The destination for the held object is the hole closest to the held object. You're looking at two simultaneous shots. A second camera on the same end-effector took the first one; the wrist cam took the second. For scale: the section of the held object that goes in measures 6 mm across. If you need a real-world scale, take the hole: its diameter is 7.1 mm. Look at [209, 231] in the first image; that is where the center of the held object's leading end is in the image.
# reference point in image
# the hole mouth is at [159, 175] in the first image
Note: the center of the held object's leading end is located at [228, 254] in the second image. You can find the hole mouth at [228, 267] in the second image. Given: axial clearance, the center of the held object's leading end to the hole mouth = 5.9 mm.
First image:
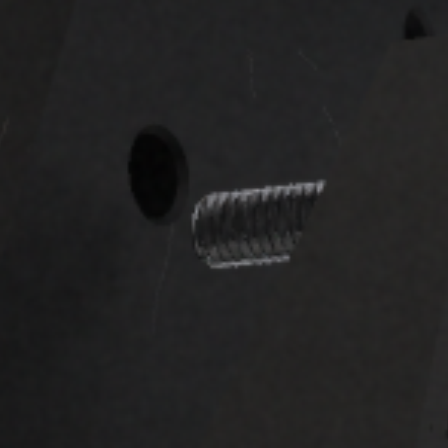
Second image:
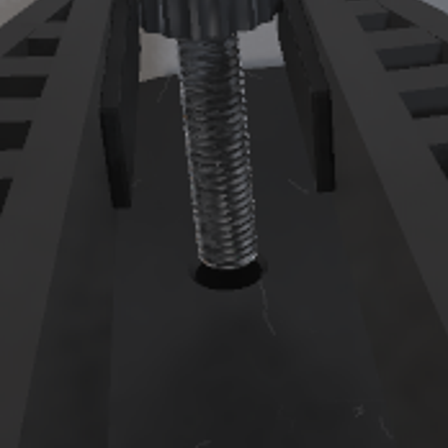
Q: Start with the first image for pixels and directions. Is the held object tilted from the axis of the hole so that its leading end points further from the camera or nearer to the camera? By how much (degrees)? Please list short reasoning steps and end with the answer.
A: If it were straight, the held object would be seen about 58° from end-on
It's seen about 58° from end-on
Its tail end leans 58 - 58 = 0°
So: 0 degrees
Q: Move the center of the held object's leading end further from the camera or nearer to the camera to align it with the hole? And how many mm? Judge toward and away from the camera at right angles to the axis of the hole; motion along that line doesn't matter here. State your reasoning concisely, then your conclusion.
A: The first image: leading end at [209, 231], hole at [159, 175]
The second image: leading end at [228, 254], hole at [228, 267]
Let g be the gap along the axis, d the offset away from the first image's camera, and s the offset downward in the first image
s ≈ 5.0 mm
In the first image it looks 3.2 mm out along the axis: 0.83 g + 0.56 d - 0.01 s = 3.2
In the second image it looks 0.1 mm across the axis (right is positive): 0.85 d + 0.53 s = 0.1
Solving: g = 5.9 mm, d = -3.0 mm
So: Further, 3.0 mm
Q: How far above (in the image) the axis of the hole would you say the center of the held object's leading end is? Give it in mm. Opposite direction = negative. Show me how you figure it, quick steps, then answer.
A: Leading end at [209, 231], hole at [159, 175]
Gap along the axis ≈ 5.9 mm
Pushed straight in, it lands at [145, 238]
Its miss has a component of 61.4 px toward the bottom of the picture
Scale that way ≈ 12.19 px/mm
Offset = 61.4 / 12.19 = 5.0 mm
So: -5.0
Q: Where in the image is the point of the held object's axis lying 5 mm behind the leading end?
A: [264, 225]
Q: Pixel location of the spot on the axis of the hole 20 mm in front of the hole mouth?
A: [378, 148]
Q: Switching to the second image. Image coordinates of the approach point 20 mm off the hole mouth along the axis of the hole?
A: [212, 109]
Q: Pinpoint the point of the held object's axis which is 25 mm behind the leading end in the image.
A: [207, 34]
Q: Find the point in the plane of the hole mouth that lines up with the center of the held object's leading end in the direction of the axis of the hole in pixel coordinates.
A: [233, 299]
